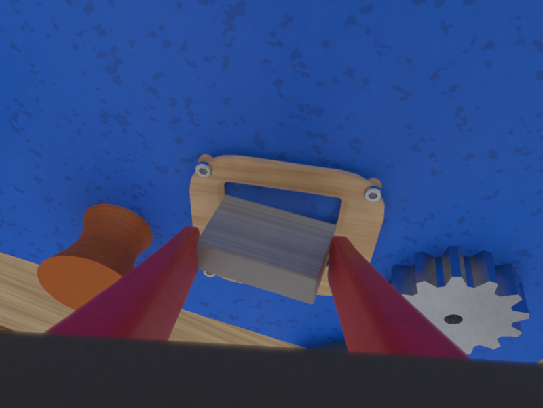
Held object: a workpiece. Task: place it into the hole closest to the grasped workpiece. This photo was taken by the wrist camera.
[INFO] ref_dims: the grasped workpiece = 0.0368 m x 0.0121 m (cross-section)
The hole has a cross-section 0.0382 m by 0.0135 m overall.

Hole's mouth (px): [281, 206]
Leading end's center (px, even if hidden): [278, 221]
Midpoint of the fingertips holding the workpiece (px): [264, 254]
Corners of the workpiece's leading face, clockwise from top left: [226, 194], [335, 224], [330, 249], [226, 219]
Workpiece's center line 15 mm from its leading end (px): [263, 255]
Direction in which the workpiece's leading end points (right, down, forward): [0.32, -0.64, 0.70]
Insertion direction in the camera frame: [0.15, -0.70, 0.70]
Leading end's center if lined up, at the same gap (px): [278, 218]
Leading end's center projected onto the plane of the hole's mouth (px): [281, 209]
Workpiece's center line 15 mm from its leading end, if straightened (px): [271, 258]
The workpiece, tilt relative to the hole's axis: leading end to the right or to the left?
Right
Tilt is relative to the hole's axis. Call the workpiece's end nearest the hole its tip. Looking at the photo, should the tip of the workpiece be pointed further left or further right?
It should be pointed further left.
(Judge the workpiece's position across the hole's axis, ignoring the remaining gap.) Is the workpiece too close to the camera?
No.
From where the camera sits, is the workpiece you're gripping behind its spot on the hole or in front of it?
Behind
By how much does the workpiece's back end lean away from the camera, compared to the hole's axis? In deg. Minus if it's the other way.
-1
